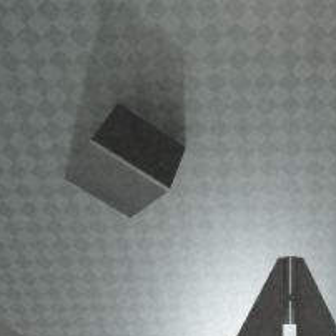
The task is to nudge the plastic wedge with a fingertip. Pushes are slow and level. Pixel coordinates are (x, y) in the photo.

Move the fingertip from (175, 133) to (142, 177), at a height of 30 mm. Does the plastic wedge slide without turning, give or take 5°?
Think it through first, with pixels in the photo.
In the photo, it goes mostly down.
The center of mass is at (125, 164). Projected to the push's height, it's at (117, 178).
The push's line passes right of the center of mass.
Pushing down, right of the center of mass, turns it clockwise.
Answer: No
